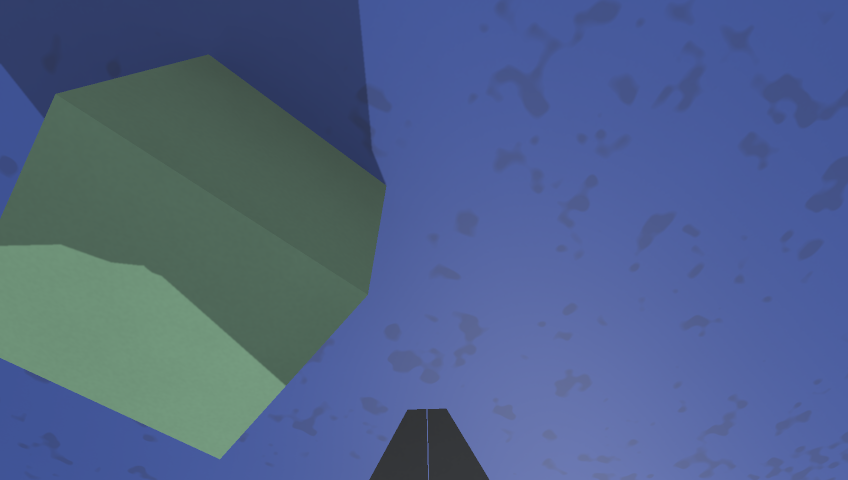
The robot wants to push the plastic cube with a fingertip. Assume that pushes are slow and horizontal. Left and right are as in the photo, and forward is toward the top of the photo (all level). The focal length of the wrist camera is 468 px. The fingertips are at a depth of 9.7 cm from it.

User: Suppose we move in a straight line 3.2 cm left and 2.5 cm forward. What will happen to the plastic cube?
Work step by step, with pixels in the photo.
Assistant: The push goes from (427, 419) to (254, 324).
In the photo, it goes mostly left.
The center of mass is at (213, 244). Projected to the push's height, it's at (183, 280).
The push's line passes through the center of mass.
Pushing left, through the center of mass, slides it with almost no turn.
Answer: It slides along with almost no turn.
